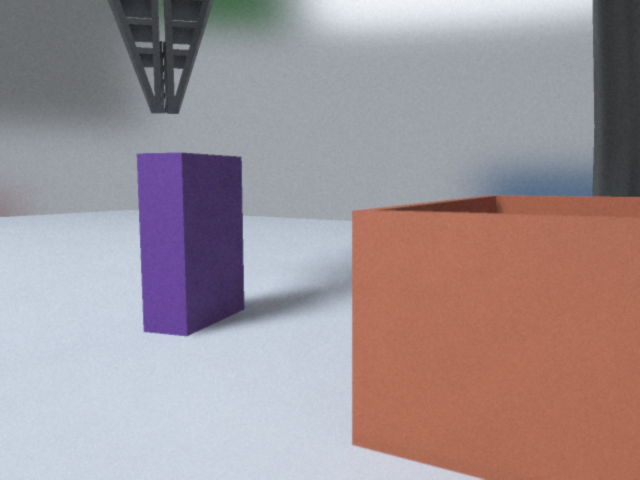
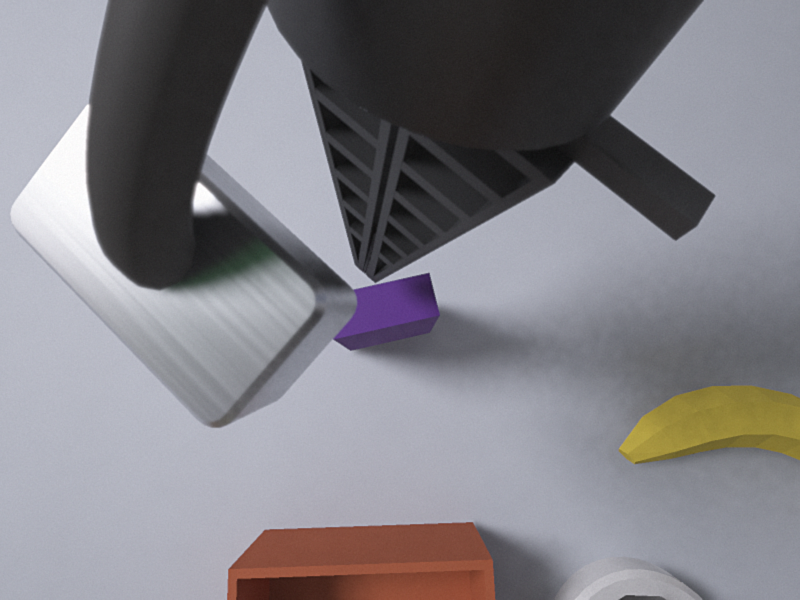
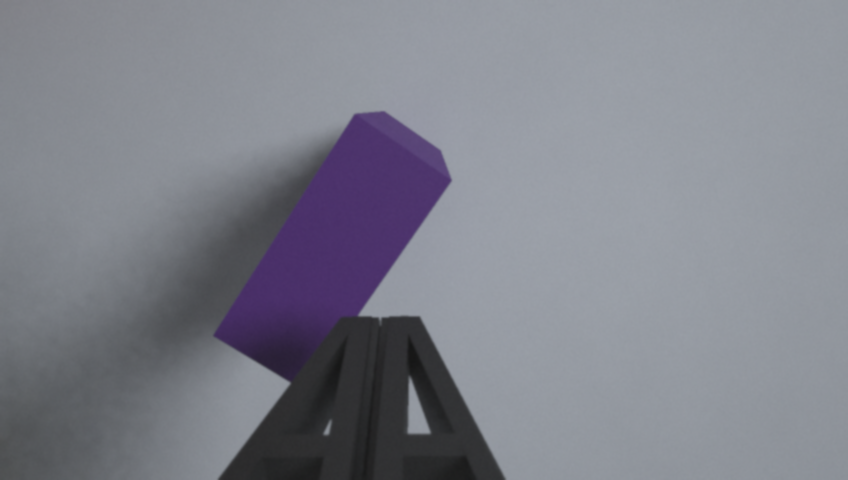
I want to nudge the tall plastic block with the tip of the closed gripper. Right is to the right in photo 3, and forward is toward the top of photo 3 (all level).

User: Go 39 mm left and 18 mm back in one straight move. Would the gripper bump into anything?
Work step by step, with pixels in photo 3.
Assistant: Path of the gripper's tip: [381, 335] to [139, 440]
Height above the table: 91 mm to 91 mm
Nothing is in the way.
Answer: No
